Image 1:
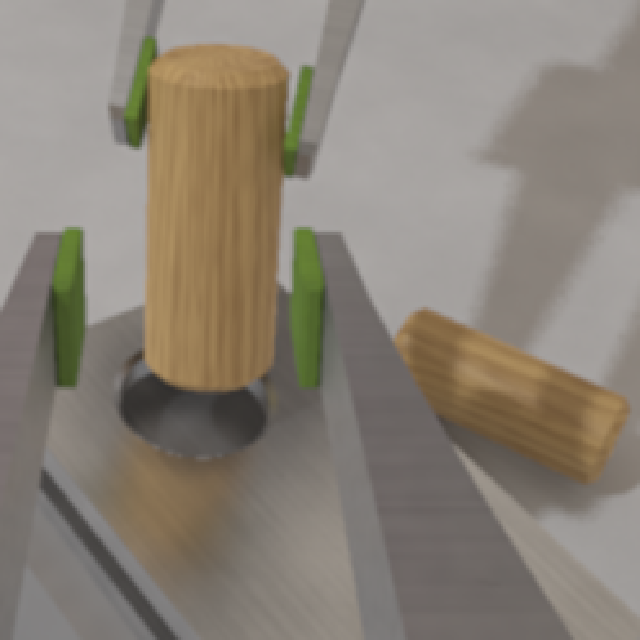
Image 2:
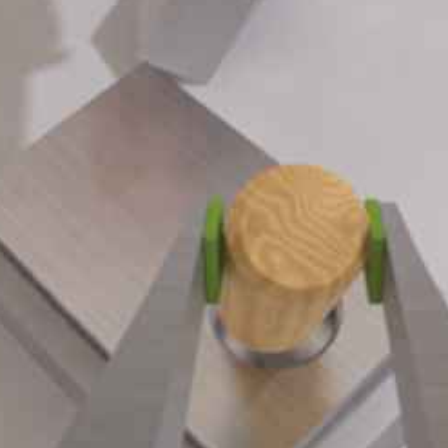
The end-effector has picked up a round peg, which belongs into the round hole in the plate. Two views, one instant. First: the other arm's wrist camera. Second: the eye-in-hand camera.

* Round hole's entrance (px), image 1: [195, 395]
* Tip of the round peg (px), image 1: [207, 366]
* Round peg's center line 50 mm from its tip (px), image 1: [218, 85]
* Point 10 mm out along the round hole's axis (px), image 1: [201, 354]
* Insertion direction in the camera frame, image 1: [-0.09, 0.76, 0.65]
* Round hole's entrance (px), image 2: [276, 308]
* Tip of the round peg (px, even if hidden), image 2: [269, 301]
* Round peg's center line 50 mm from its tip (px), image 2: [297, 236]
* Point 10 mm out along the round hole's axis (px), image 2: [275, 286]
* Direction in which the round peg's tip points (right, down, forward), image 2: [-0.12, 0.27, 0.96]
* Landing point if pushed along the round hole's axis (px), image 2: [269, 314]
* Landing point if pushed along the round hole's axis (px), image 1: [204, 391]
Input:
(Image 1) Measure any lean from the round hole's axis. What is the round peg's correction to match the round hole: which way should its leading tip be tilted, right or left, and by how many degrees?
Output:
Left, 5 degrees
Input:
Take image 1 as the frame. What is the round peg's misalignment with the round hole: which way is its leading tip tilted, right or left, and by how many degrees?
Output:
Right, 5 degrees
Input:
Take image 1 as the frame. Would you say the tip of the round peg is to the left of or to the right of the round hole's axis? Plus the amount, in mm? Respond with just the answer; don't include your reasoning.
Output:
Right, 1 mm
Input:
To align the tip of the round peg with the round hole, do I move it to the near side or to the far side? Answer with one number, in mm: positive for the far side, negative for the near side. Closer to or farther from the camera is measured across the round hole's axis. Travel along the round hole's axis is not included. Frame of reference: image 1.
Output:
-1
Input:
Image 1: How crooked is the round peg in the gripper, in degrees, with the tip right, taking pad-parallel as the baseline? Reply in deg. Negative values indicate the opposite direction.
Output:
+7
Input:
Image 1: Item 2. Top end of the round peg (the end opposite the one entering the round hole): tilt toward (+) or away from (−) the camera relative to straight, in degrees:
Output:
-16°
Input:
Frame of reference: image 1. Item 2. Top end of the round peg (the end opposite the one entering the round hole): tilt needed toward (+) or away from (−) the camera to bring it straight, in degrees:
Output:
16°
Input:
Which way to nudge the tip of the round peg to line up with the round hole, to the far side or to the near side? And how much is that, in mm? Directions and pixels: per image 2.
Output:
Far side, 1 mm
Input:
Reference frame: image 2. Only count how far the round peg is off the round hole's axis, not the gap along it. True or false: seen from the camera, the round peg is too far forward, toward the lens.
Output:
True
